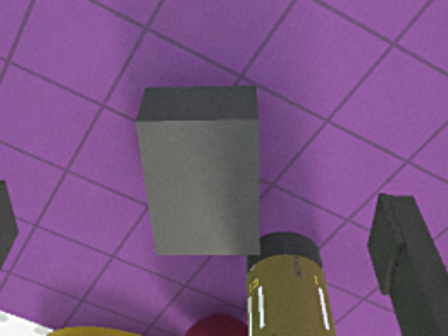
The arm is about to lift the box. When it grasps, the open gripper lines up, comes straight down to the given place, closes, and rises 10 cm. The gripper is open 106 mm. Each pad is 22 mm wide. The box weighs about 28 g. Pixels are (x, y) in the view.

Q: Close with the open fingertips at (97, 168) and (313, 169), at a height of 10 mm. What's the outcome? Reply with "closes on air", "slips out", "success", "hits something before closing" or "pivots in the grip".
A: success
